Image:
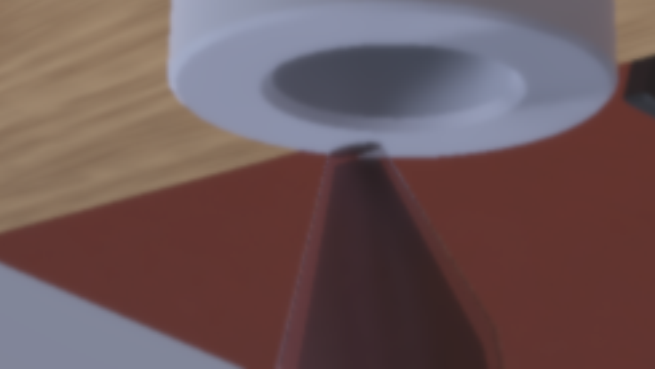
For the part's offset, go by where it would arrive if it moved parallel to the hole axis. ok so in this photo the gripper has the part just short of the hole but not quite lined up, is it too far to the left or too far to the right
too far to the left
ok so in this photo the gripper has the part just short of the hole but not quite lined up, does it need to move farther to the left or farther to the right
farther to the right
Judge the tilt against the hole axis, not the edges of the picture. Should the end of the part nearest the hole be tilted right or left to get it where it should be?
right
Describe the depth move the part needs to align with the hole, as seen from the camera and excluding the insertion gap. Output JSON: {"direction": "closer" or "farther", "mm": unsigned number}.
{"direction": "closer", "mm": 1.2}
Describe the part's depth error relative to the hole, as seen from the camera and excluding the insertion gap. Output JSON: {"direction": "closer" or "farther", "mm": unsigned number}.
{"direction": "farther", "mm": 1.2}
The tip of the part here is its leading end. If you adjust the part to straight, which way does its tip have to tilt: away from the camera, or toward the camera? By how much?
Away from the camera, 4.9 degrees
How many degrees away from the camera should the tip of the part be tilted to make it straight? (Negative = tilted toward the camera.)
4.9°
